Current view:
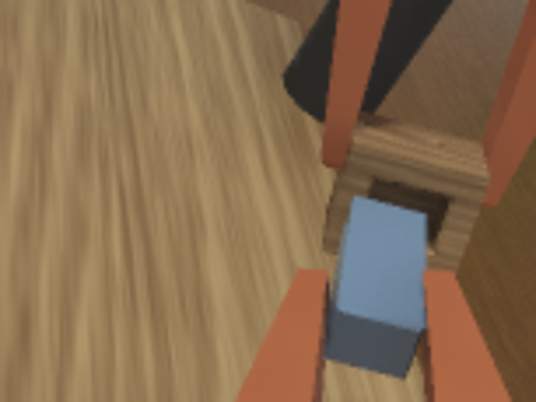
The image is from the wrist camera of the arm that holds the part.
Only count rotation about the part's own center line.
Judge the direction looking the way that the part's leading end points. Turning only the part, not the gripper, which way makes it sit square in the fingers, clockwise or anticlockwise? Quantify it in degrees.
Anticlockwise, 15°
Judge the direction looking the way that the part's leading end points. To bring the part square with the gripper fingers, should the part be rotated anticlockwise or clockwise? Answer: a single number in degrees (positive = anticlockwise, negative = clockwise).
15
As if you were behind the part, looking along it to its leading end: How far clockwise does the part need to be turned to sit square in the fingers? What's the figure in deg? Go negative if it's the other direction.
-15
